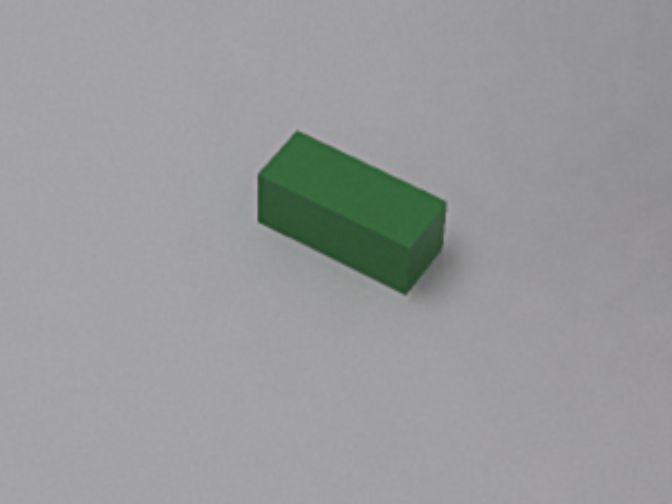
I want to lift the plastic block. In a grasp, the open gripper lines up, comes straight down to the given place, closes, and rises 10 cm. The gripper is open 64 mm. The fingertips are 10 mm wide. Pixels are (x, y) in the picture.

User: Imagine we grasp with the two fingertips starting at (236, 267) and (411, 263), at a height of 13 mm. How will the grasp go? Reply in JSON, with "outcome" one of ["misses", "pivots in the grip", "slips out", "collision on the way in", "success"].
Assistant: {"outcome": "collision on the way in"}
